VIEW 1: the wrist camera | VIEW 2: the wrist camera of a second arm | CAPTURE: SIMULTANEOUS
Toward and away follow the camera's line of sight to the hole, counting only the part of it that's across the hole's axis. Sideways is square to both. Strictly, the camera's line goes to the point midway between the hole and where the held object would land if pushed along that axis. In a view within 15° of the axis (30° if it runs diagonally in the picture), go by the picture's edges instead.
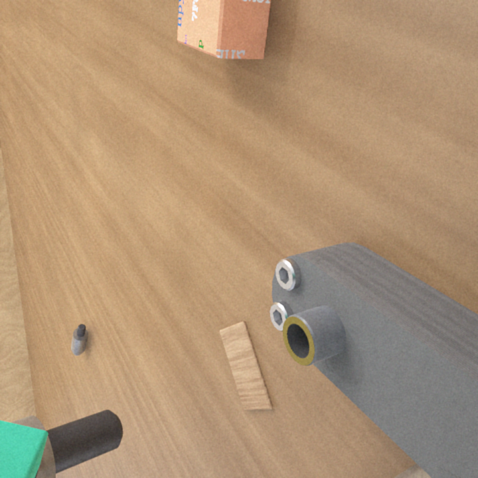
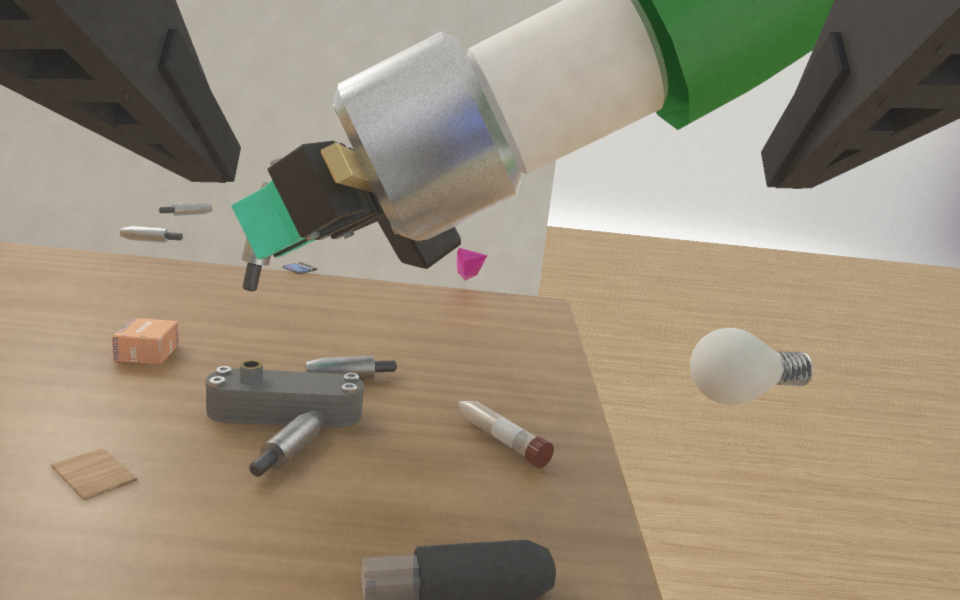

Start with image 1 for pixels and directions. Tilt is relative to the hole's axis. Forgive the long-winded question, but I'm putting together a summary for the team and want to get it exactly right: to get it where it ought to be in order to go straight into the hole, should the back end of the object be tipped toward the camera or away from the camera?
Away
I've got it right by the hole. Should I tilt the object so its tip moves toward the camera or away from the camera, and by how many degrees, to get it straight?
Tip toward the camera, 15°
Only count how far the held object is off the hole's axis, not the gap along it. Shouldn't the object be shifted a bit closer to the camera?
Yes
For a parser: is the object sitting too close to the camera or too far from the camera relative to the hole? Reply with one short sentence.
It is too far from the camera.
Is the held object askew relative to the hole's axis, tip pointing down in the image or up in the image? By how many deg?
0°
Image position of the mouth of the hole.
(298, 340)
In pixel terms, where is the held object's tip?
(116, 427)
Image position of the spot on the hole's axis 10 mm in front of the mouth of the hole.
(250, 358)
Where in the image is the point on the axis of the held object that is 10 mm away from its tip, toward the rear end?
(46, 453)
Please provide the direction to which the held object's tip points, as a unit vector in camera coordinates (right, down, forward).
[0.72, -0.07, 0.69]
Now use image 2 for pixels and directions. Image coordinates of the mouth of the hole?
(251, 364)
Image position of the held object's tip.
(249, 290)
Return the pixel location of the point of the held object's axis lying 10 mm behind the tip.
(254, 264)
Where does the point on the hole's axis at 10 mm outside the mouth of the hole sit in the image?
(251, 341)
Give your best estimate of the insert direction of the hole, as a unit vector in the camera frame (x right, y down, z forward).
[-0.10, 0.95, 0.31]
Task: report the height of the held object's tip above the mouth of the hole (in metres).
0.033 m
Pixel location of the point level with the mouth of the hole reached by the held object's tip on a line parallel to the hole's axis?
(249, 368)
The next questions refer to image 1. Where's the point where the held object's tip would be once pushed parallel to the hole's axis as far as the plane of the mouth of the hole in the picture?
(295, 358)
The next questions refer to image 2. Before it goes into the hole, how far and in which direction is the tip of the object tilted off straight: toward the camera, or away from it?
9° toward the camera
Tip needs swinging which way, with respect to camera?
Away from the camera.
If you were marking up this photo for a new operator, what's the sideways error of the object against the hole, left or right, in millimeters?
Left, 1 mm
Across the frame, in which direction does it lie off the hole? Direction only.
left
